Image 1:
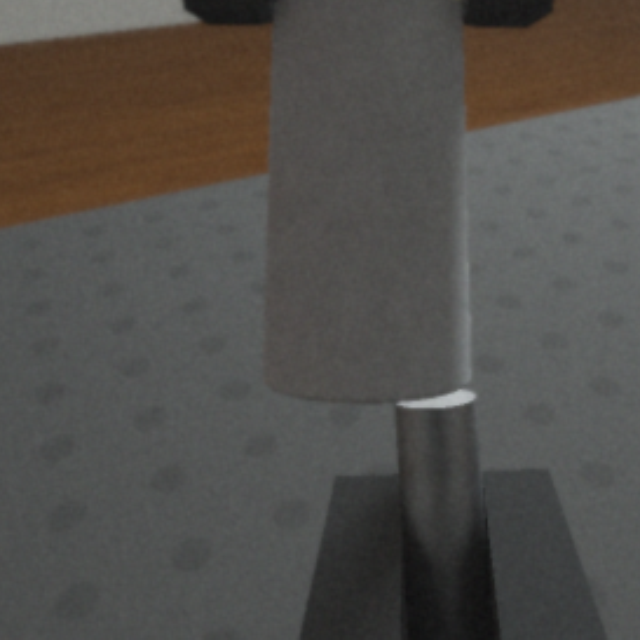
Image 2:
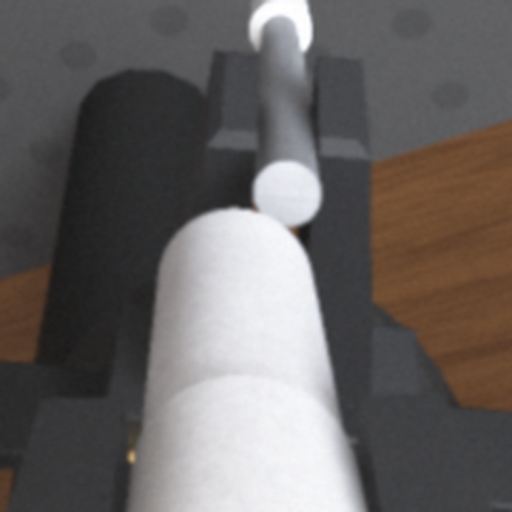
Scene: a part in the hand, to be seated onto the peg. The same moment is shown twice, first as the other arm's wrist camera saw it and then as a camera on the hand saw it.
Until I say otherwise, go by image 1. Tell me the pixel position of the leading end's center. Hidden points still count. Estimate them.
[366, 379]

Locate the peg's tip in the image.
[434, 397]

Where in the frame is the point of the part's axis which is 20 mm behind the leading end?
[367, 75]

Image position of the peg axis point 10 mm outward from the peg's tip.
[424, 255]

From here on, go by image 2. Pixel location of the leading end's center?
[234, 282]

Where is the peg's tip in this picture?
[287, 193]

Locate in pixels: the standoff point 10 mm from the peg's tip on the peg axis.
[289, 246]

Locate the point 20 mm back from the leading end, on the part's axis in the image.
[241, 435]

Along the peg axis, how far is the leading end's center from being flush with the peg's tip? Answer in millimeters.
2.9 mm

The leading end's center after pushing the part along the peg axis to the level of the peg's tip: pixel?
[235, 266]

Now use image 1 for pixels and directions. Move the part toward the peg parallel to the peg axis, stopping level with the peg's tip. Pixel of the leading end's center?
[369, 428]

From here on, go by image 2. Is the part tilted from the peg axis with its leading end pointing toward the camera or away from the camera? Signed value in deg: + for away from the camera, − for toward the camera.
0

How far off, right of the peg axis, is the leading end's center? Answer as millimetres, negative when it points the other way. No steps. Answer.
-4.5

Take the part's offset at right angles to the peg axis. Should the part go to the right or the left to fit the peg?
It should go to the right.

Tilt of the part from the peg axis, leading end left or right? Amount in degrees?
left, 3°

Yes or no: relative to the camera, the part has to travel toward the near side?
Yes

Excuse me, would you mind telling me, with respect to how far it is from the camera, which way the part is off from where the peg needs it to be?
Too far from the camera
